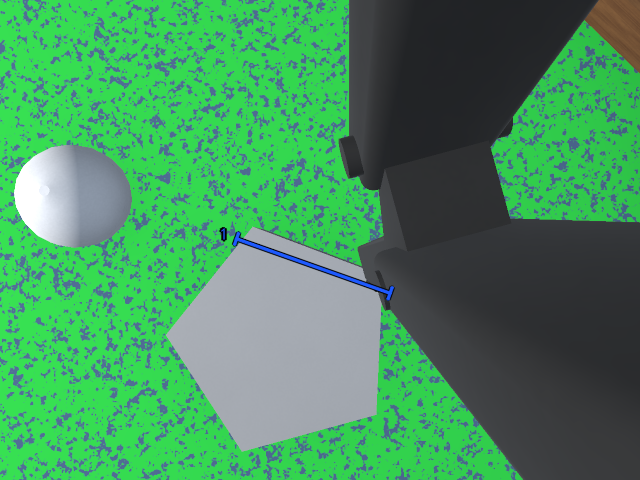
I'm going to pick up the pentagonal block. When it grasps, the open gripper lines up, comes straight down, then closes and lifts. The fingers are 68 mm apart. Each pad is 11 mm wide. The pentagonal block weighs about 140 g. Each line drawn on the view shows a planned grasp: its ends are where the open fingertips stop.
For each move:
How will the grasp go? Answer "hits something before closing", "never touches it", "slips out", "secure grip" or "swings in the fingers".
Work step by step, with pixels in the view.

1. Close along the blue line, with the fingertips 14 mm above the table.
Open fingertips: (236, 238) and (390, 293)
Way in: clear.
The fingers overlap it by 20 mm from their tips.
Width at the pads: 58 mm
Once gripped, the pads press on it about 20° from head-on.
Weight: about 140 g
Center of mass: (287, 331), 29 mm horizontally from the middle of where it's gripped
The pads can hold that.
Answer: secure grip
